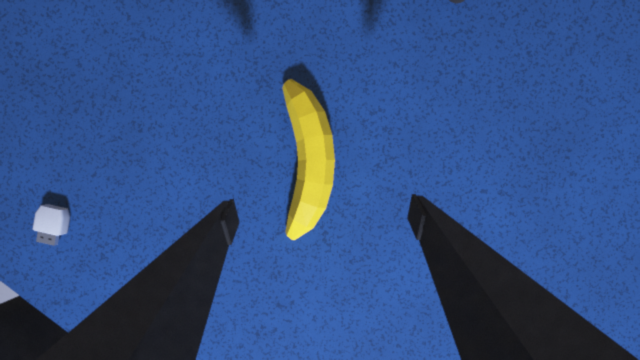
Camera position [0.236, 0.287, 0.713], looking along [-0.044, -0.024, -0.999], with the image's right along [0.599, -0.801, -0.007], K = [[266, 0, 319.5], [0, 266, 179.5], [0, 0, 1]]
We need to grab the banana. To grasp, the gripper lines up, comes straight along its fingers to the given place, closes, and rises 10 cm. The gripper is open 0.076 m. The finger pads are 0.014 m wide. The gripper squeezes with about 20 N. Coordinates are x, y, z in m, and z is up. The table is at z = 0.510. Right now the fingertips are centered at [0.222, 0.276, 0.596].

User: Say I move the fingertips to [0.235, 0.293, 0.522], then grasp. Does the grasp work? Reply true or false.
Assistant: true
